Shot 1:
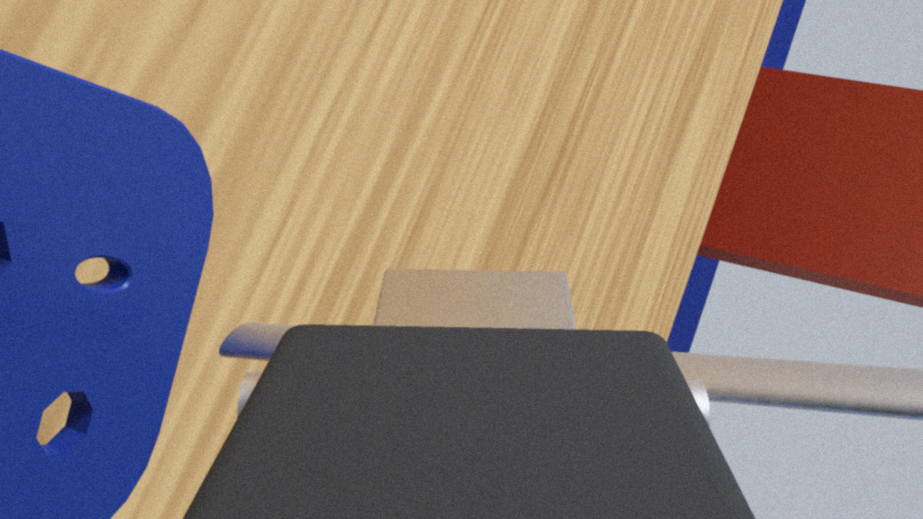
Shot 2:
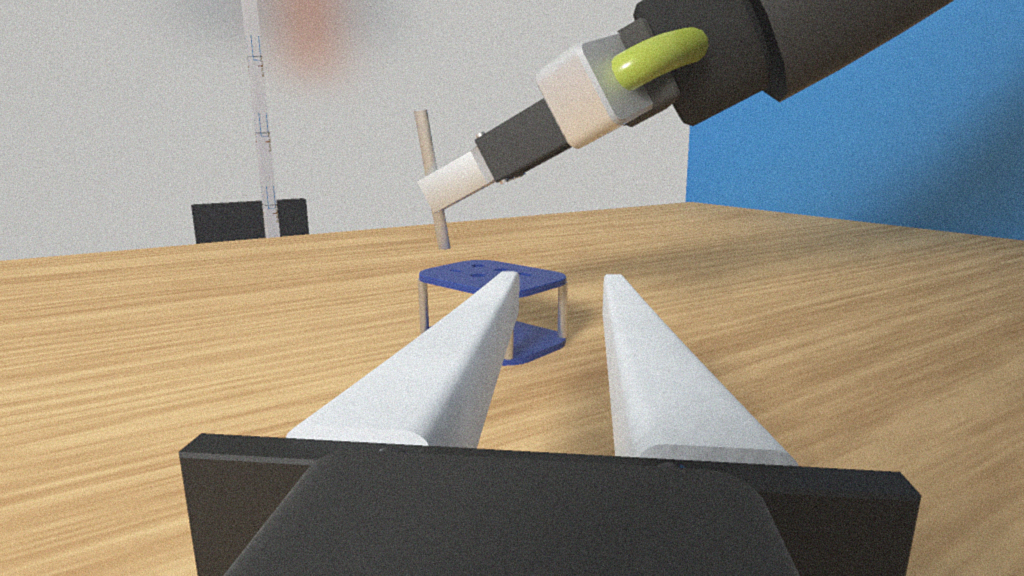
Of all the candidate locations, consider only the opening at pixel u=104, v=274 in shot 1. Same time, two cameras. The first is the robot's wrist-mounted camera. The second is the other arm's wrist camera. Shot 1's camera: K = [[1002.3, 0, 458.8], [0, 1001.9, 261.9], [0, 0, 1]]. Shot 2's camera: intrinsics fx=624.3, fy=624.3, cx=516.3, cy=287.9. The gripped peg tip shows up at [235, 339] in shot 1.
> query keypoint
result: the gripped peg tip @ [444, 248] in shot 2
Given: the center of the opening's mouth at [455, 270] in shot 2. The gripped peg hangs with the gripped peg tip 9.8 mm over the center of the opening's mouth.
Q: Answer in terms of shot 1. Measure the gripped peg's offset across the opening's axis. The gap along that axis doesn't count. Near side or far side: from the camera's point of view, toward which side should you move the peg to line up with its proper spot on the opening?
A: Near side
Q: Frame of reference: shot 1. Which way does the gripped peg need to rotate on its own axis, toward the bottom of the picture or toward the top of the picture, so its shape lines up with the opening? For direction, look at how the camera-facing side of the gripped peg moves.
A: up
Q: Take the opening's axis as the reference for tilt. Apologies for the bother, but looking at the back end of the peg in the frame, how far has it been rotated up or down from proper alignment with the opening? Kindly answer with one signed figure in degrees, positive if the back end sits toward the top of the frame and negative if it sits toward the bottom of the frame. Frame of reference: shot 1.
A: +11°
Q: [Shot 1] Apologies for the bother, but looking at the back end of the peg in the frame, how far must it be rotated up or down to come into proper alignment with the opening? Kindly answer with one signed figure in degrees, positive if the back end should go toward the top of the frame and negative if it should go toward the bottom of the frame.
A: -11°
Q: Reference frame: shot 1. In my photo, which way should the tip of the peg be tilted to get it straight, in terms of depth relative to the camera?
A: Toward the camera
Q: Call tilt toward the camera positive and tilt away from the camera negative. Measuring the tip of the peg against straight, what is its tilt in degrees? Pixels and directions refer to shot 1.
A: -3°
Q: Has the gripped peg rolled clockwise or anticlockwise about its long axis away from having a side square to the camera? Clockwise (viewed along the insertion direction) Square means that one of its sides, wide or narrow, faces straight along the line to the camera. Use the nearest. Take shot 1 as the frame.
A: anticlockwise
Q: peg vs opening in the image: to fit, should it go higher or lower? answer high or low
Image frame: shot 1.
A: high
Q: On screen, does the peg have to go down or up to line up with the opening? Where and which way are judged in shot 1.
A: Up
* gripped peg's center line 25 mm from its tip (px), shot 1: [423, 354]
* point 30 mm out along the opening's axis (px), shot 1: [328, 347]
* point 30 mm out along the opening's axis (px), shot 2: [453, 214]
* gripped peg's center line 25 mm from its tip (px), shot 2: [436, 204]
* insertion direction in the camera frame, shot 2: [0.01, 0.97, 0.24]
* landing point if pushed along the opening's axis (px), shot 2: [445, 266]
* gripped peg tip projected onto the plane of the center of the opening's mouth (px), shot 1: [173, 317]
